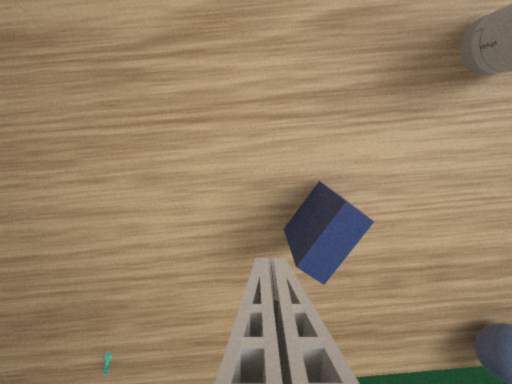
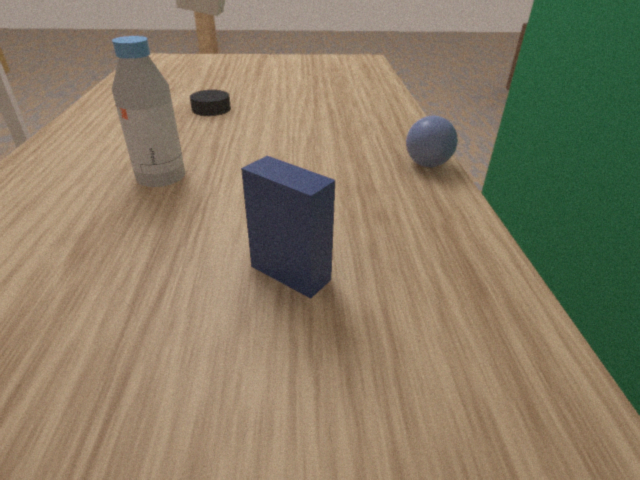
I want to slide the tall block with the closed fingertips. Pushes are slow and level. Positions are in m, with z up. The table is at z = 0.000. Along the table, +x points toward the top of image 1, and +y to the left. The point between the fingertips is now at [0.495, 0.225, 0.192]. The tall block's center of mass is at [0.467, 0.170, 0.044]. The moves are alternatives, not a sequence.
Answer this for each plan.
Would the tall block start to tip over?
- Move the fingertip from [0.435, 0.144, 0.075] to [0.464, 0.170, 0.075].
Yes.
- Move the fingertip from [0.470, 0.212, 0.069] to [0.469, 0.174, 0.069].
Yes.
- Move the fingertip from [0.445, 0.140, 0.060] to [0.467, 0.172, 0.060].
Yes.
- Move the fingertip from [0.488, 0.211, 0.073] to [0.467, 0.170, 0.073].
Yes.
